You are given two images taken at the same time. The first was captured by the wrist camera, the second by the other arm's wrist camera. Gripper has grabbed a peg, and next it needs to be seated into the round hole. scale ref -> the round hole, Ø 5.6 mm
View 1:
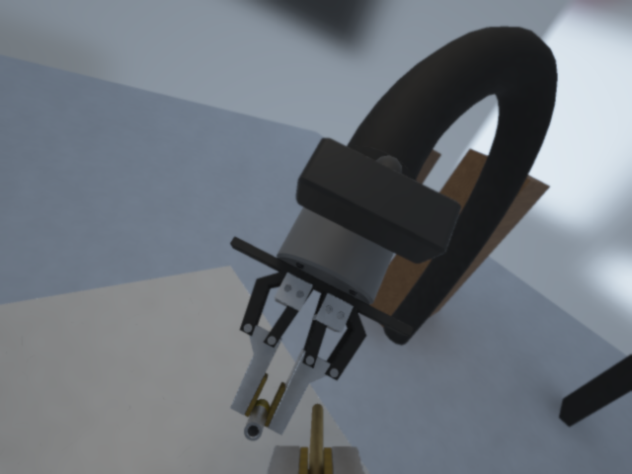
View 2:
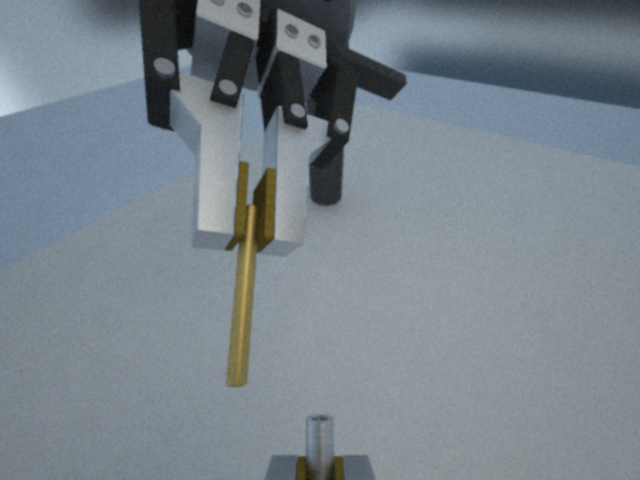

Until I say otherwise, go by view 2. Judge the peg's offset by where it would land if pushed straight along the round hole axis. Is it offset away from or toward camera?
Toward

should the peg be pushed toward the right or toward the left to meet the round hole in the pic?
toward the right

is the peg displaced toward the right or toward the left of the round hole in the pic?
toward the left
